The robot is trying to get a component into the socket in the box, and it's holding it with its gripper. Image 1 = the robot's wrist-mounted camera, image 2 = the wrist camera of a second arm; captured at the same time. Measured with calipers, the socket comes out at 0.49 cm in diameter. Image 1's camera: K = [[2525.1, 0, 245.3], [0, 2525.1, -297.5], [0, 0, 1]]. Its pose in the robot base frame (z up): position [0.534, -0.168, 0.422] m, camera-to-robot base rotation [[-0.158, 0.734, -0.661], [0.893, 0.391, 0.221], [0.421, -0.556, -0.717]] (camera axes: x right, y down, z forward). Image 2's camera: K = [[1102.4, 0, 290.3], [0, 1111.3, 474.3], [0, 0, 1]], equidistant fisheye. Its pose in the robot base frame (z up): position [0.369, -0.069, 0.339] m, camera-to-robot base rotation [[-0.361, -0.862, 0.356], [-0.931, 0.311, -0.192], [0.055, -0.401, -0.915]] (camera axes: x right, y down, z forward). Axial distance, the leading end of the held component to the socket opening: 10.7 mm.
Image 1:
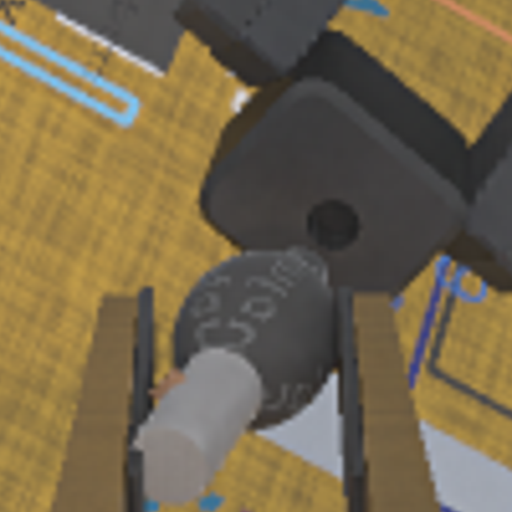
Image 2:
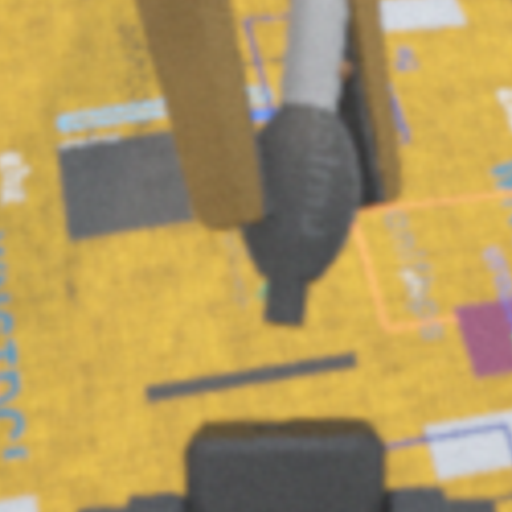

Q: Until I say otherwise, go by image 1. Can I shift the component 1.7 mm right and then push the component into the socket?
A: Not yet. Swing the component's tail end 10° right and 2° toward the camera, pivoting on its tip. Then make that move, and guide it straight in.

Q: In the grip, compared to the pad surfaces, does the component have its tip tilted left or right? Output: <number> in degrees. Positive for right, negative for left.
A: +17
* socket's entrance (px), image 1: (333, 225)
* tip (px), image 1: (302, 271)
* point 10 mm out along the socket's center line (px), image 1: (323, 269)
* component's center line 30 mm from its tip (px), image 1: (196, 425)
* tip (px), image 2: (283, 325)
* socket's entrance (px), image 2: (273, 426)
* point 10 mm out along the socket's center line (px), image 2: (271, 331)
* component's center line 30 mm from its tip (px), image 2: (312, 55)
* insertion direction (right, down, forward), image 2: [0.02, 0.99, 0.17]
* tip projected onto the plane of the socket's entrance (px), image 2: (285, 424)
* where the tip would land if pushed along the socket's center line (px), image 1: (314, 225)

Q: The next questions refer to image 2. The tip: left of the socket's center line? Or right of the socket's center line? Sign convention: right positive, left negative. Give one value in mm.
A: +1.3
